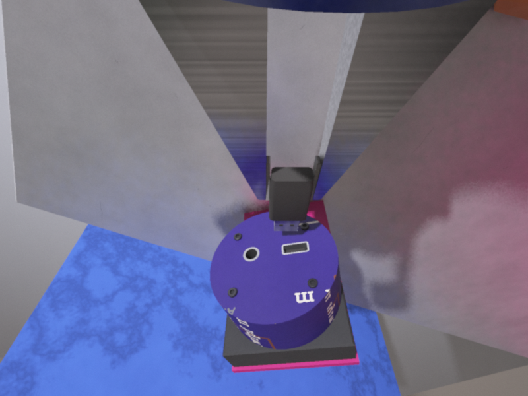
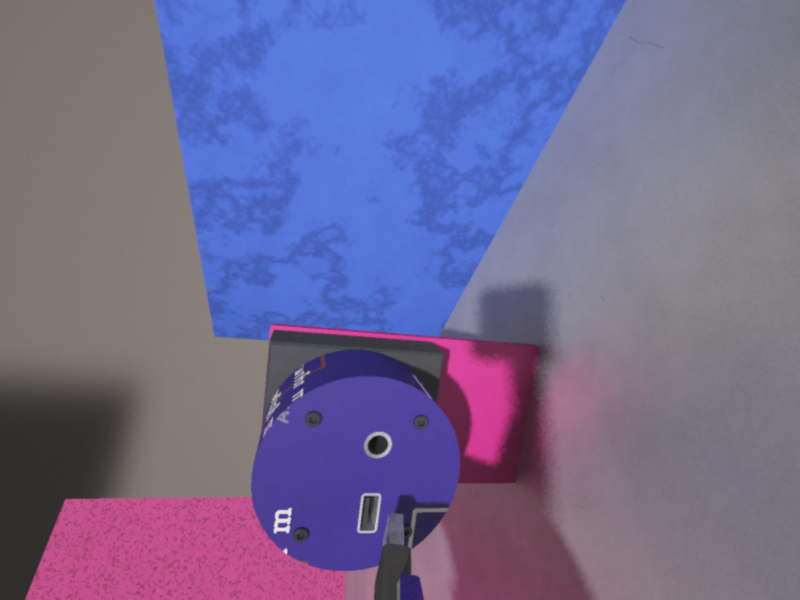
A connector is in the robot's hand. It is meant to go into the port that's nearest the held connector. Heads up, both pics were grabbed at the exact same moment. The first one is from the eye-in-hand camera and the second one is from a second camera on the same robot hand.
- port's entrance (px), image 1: (295, 248)
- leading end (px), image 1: (285, 227)
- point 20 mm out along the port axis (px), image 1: (288, 223)
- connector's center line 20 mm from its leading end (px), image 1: (288, 204)
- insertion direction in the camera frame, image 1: [0.23, 0.71, 0.66]
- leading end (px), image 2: (393, 527)
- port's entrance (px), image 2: (369, 513)
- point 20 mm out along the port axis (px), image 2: (379, 559)
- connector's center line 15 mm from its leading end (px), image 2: (392, 575)
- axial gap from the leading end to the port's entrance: 11 mm
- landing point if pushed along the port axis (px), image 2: (386, 505)
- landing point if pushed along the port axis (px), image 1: (289, 240)
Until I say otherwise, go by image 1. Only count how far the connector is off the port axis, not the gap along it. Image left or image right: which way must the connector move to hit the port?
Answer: Image right
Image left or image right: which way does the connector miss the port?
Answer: Image left
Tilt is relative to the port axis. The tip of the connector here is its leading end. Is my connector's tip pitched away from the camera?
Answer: Yes.
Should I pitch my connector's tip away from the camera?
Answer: No.
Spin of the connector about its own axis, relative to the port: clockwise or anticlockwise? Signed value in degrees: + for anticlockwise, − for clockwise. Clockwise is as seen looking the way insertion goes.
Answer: -1
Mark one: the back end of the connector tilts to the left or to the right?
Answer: right
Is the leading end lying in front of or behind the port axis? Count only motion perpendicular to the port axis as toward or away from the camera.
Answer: behind
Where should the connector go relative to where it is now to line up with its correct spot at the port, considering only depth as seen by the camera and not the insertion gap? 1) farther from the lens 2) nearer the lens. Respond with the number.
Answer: 2
